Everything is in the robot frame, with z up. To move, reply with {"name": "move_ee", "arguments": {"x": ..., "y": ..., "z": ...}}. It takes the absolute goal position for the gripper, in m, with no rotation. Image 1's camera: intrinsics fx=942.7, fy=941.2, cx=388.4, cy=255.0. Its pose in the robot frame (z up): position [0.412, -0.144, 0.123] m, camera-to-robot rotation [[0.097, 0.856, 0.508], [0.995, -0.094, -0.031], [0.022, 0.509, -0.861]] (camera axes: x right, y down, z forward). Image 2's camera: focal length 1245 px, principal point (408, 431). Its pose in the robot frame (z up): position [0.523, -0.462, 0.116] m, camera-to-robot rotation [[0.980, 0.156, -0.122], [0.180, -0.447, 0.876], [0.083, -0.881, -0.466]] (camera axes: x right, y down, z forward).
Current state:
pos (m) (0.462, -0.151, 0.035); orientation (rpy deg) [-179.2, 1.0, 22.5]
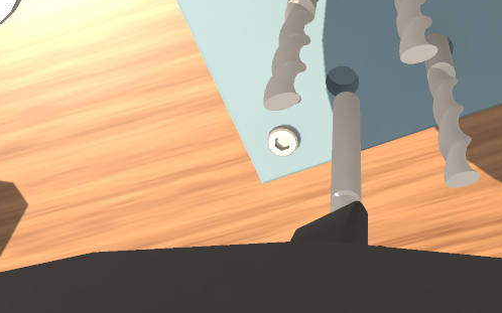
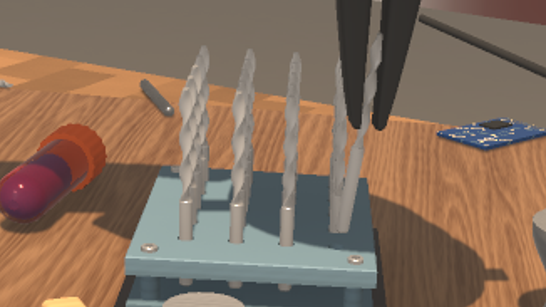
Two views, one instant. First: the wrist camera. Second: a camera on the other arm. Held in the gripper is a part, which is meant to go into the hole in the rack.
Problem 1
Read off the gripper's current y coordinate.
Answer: -0.151 m
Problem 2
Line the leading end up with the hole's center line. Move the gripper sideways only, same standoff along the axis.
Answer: {"name": "move_ee", "arguments": {"x": 0.461, "y": -0.152, "z": 0.035}}
